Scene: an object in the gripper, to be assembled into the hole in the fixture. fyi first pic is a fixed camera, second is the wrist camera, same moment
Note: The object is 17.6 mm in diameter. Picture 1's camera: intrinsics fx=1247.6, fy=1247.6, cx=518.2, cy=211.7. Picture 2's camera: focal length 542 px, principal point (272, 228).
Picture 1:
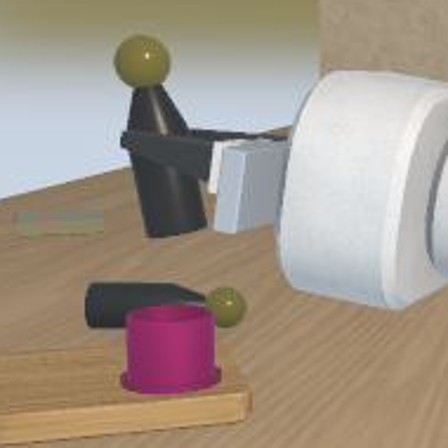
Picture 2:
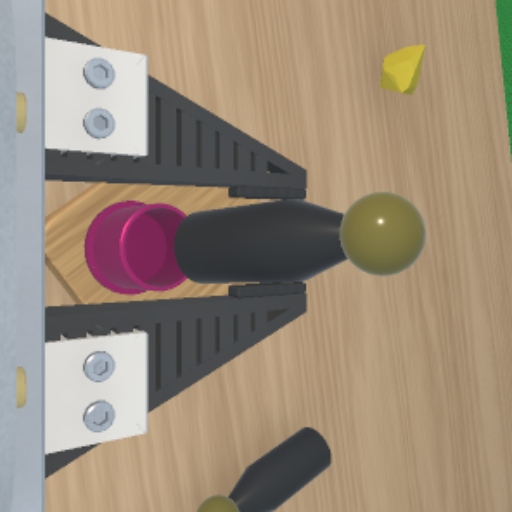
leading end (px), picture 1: (177, 232)
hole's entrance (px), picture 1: (170, 314)
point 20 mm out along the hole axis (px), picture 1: (168, 246)
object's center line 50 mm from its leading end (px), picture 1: (142, 60)
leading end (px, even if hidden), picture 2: (200, 247)
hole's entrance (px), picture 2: (162, 247)
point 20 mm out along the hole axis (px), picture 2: (200, 246)
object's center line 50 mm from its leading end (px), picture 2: (384, 233)
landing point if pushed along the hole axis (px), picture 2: (152, 248)
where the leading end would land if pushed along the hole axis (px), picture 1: (179, 314)

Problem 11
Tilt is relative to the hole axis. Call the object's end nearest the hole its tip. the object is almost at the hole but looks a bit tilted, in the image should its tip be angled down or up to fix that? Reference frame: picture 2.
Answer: its tip should be angled up.

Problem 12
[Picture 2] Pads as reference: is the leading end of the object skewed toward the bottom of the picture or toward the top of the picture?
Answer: down

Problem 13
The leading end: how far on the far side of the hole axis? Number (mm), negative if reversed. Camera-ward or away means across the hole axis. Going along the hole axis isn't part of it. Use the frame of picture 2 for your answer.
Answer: -3

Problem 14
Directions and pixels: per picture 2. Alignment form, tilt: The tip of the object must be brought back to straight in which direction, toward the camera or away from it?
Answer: The tip must be brought back 10° away from the camera.
